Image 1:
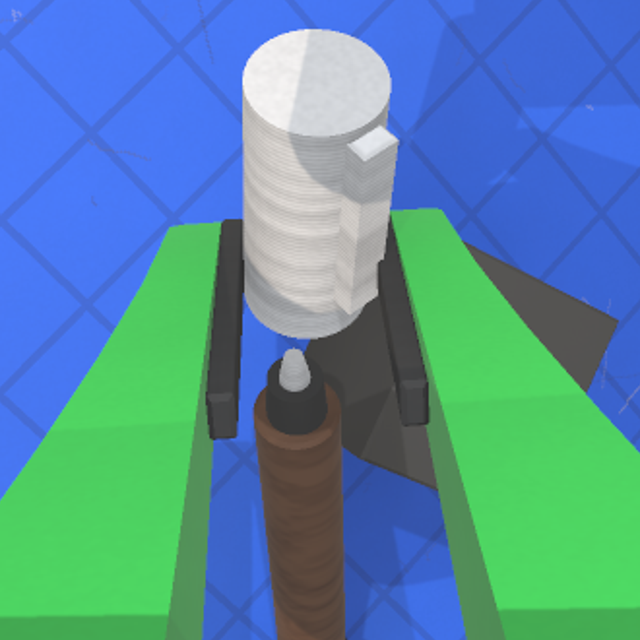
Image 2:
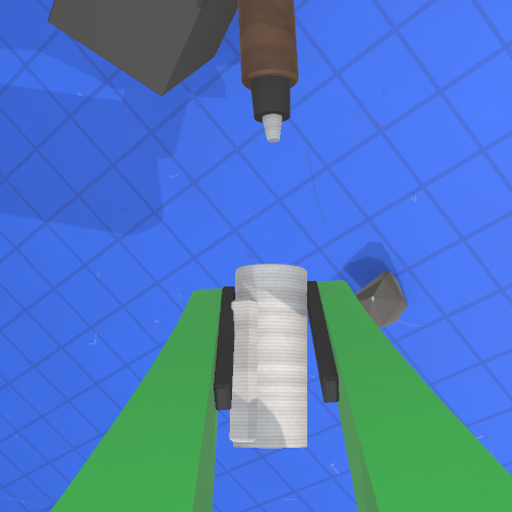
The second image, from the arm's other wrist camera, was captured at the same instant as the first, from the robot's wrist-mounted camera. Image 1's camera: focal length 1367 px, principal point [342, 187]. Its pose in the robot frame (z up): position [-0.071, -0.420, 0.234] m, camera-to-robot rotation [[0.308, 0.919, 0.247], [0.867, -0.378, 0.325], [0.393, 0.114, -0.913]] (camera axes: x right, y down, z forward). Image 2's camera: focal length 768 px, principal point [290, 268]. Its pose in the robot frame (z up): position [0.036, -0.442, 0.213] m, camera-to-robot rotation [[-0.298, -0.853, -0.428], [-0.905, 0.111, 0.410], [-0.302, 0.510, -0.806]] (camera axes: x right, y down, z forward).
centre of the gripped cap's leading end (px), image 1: [305, 288]
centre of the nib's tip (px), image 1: [293, 356]
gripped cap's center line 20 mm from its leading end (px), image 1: [312, 170]
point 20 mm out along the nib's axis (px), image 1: [287, 260]
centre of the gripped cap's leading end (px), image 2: [271, 270]
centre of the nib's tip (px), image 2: [273, 140]
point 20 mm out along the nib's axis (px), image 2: [278, 233]
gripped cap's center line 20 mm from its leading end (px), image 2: [270, 376]
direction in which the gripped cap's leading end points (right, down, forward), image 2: [0.00, -0.98, 0.19]
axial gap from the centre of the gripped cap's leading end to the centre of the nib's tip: 29.1 mm
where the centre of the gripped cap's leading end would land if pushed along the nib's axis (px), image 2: [263, 123]
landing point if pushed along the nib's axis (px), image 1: [312, 429]

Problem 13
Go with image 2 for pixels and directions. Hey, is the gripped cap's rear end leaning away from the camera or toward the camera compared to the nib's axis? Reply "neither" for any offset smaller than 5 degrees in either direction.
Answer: neither

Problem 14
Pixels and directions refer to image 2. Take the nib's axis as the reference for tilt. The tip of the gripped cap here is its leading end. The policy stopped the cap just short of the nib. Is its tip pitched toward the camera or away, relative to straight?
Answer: Its tip is pitched away from the camera.

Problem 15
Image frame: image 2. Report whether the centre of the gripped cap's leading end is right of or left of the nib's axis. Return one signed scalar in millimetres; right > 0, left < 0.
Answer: -1.8

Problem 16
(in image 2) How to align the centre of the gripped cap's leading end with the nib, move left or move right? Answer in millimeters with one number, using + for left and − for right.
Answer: -1.8

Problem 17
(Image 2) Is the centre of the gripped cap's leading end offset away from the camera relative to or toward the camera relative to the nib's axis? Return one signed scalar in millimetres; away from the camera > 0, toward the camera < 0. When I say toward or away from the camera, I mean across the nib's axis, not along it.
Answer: -11.3

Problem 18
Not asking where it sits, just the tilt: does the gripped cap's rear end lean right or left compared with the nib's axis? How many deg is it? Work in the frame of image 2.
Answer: 3 degrees left

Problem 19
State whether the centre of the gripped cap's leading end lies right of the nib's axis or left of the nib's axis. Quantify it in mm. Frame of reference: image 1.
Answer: 1.9 mm right

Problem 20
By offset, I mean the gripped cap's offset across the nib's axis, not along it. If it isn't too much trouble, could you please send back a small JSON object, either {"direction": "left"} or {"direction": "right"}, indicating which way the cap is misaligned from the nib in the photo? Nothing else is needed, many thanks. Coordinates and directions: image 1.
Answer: {"direction": "right"}

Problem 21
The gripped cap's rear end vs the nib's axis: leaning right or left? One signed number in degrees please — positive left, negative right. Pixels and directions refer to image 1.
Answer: -3

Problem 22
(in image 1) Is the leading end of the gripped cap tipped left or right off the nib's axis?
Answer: left
